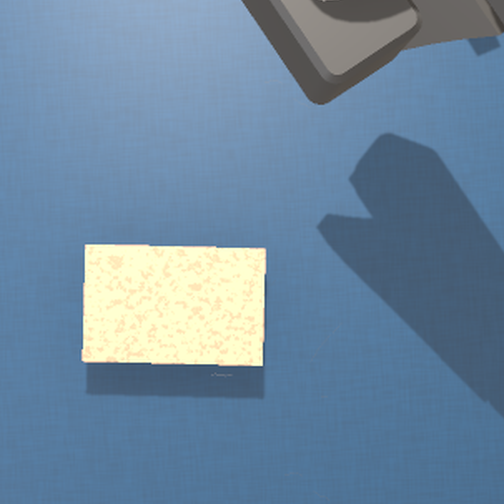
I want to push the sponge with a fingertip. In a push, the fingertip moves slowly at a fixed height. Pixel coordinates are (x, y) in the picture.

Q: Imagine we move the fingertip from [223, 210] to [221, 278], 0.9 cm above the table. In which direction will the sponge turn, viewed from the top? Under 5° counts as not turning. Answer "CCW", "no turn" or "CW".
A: CW
